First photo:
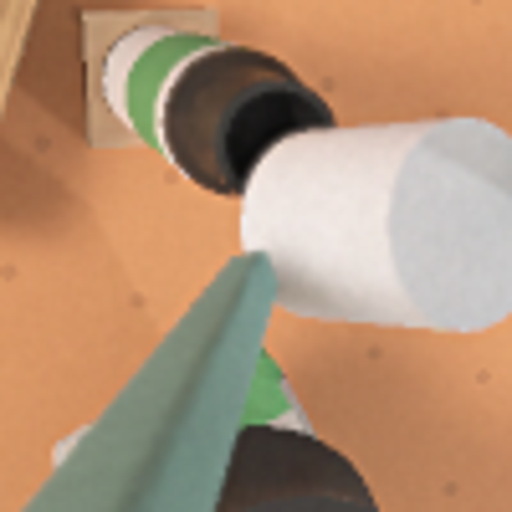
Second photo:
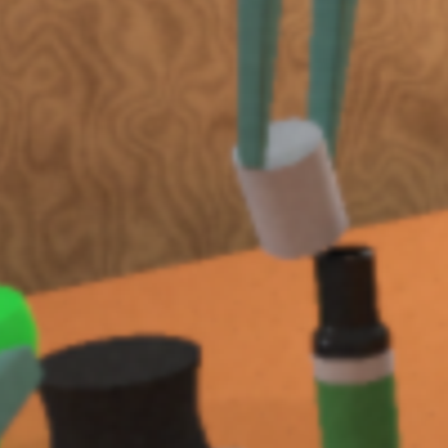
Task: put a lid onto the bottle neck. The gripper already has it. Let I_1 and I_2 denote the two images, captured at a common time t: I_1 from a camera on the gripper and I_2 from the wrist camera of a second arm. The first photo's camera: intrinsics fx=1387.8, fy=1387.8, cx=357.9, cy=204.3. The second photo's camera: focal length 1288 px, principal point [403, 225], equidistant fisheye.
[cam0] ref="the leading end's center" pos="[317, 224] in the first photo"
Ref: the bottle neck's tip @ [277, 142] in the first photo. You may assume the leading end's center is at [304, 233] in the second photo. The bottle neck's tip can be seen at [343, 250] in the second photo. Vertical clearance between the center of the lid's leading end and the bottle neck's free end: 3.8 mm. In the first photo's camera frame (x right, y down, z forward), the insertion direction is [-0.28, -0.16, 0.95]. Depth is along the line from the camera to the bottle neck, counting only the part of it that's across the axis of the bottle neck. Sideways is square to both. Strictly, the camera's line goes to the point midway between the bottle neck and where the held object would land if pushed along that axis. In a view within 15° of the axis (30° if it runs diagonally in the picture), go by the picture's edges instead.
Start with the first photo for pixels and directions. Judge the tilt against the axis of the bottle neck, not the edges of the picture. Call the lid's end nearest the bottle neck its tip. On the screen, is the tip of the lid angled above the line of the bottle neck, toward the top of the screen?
No
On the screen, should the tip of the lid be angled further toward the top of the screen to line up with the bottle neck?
Yes
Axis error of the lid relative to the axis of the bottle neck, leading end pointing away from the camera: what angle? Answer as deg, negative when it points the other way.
-15
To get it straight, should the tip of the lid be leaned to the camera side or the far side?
Lean it 15° to the far side.
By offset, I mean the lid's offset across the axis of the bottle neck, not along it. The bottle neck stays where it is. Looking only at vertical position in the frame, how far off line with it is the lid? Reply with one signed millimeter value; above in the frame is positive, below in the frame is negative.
-5 mm
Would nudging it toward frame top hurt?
No
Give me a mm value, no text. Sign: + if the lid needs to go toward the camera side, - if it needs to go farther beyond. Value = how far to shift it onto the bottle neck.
7
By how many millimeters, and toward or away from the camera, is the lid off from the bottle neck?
7 mm away from the camera.
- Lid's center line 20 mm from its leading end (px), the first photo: [453, 224]
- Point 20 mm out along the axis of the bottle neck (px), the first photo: [329, 170]
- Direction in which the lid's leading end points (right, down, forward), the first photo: [-0.62, 0.01, 0.78]
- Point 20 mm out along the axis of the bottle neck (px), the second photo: [335, 155]
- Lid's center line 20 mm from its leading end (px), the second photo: [279, 152]
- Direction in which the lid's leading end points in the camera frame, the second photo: [0.21, 0.81, 0.56]
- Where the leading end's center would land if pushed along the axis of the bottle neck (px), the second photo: [305, 250]
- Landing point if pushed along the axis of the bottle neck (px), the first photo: [308, 217]
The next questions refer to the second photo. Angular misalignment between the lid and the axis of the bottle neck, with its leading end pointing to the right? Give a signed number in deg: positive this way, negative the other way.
10
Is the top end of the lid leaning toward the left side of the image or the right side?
Left side
